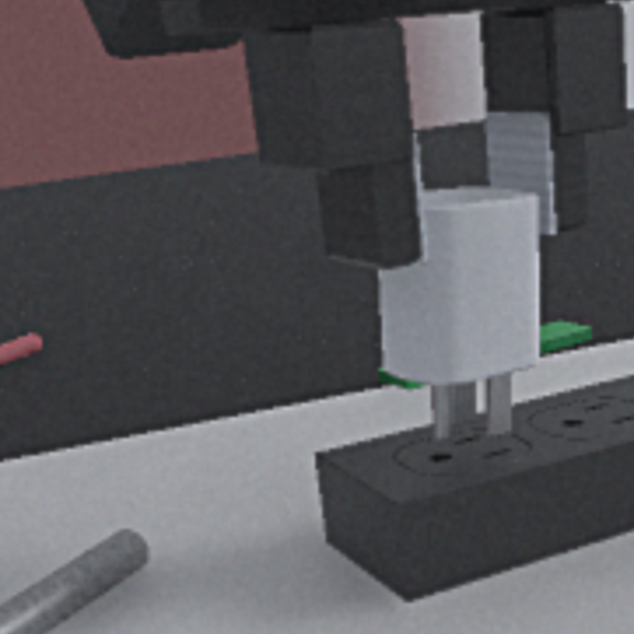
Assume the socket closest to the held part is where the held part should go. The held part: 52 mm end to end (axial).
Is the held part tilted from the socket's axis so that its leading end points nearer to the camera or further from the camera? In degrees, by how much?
Nearer, 1 degree

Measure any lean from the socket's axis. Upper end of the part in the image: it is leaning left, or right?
right

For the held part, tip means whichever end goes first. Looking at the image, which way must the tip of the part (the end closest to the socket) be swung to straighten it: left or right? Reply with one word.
right

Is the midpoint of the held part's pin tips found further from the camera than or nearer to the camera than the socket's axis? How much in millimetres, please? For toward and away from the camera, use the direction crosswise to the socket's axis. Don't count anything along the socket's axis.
Unclear from this view: somewhere between 5 mm nearer and 6 mm further. A closer look or another angle would help.

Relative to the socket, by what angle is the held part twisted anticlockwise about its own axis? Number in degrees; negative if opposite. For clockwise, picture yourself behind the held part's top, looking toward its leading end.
9
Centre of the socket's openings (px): (462, 451)
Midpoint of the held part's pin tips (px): (464, 433)
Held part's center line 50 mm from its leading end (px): (458, 207)
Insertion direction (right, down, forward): [0.05, 0.92, 0.39]
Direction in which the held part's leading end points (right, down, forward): [0.00, 0.93, 0.37]
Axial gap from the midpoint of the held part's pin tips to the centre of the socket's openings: 4 mm
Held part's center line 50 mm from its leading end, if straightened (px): (443, 209)
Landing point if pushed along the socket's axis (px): (465, 451)
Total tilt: 4 degrees
